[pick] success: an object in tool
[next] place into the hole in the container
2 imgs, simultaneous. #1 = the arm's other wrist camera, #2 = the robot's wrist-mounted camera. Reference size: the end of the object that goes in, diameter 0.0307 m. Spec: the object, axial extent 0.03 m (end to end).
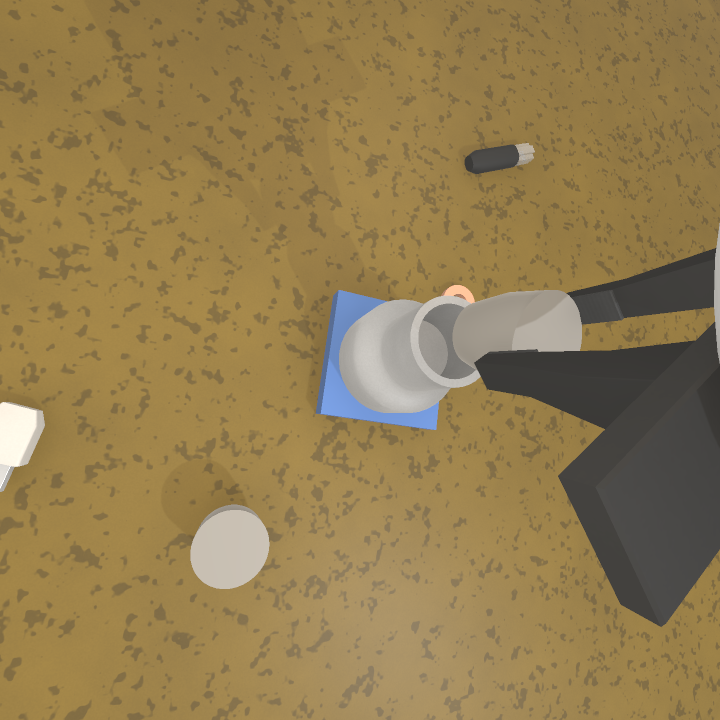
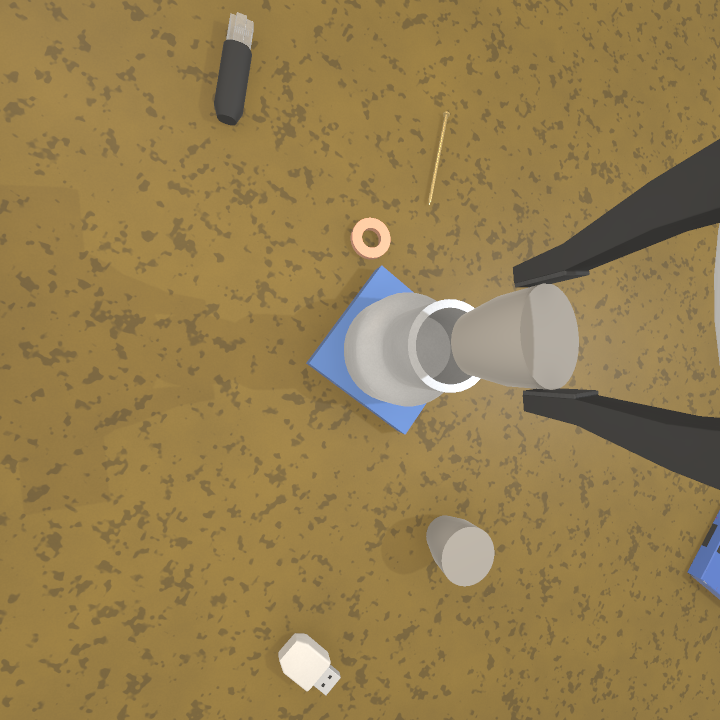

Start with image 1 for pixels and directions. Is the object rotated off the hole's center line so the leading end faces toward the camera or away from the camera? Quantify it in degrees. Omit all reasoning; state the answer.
toward, 6 degrees

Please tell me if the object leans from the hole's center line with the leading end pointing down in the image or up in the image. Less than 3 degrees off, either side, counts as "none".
up

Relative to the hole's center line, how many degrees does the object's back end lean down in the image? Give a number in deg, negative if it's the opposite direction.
19
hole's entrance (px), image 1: (452, 341)
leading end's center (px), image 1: (476, 333)
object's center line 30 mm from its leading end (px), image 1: (548, 344)
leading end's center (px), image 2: (472, 344)
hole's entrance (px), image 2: (451, 346)
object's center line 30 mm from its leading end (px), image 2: (551, 336)
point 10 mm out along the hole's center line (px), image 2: (464, 344)
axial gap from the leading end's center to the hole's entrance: 16 mm
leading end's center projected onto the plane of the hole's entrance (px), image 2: (451, 345)
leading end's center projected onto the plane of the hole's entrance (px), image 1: (452, 340)

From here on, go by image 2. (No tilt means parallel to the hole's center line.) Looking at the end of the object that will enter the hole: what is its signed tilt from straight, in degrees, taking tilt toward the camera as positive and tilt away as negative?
20°

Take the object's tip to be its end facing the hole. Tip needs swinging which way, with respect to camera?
Away from the camera.

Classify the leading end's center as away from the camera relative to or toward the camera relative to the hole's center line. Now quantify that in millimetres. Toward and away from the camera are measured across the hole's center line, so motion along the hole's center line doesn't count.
0 mm
